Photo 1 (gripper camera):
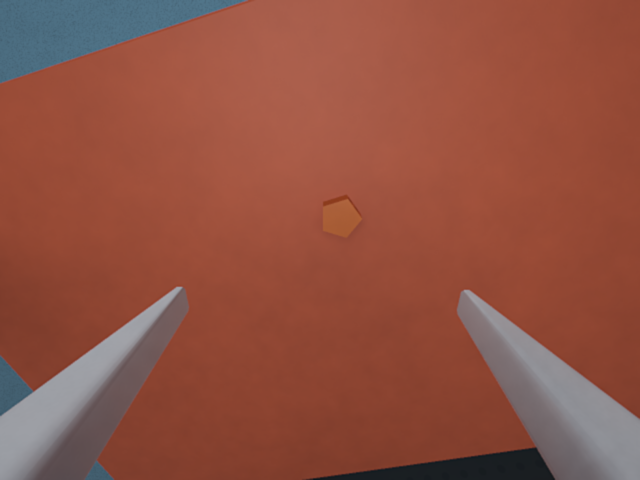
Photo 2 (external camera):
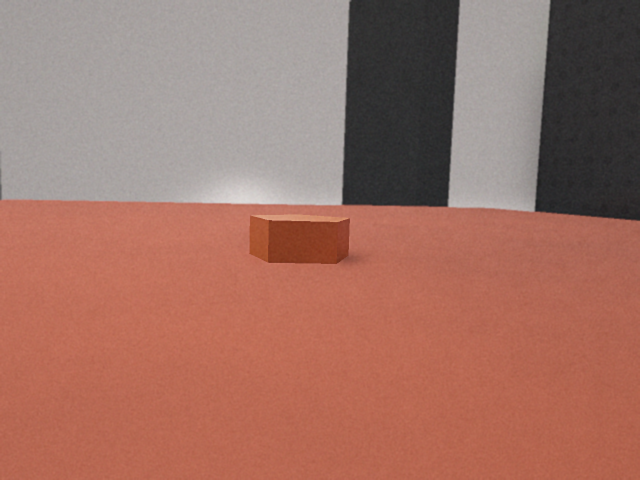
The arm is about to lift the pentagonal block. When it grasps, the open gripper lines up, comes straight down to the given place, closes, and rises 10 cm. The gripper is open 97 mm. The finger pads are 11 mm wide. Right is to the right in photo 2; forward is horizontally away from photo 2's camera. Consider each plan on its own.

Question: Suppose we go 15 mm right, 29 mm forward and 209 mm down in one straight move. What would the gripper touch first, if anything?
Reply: The table

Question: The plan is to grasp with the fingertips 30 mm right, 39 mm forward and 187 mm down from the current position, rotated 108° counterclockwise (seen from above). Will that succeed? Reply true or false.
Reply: false

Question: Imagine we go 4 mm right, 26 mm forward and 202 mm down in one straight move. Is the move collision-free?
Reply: No.

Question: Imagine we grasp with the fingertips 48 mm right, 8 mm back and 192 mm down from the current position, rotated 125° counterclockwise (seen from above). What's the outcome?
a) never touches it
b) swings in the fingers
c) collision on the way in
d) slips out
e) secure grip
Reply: a

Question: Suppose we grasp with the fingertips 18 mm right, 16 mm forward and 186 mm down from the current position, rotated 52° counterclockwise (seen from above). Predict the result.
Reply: It slips out as the fingers close.

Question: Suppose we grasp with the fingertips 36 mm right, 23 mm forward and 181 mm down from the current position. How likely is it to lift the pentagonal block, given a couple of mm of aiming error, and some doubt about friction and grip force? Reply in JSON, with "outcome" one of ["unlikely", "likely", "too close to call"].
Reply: {"outcome": "too close to call"}

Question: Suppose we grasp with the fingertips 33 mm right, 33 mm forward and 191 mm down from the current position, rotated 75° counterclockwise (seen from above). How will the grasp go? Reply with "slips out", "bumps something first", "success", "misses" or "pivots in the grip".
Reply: success

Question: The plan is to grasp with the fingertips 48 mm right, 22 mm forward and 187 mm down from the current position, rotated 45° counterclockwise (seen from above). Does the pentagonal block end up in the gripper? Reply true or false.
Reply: true

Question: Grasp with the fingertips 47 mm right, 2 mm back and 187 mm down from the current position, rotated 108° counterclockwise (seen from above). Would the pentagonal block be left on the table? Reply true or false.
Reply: true

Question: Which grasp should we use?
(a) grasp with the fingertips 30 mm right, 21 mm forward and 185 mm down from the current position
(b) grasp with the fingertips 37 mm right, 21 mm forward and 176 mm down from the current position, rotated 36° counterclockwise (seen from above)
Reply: (a)
